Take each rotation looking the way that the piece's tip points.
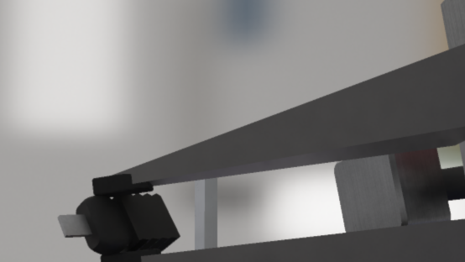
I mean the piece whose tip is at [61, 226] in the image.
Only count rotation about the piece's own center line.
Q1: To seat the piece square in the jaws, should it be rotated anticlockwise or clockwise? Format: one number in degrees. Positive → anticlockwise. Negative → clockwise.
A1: +24
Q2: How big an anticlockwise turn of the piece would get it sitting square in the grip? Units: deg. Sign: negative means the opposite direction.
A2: +24
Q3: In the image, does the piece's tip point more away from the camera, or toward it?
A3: Toward
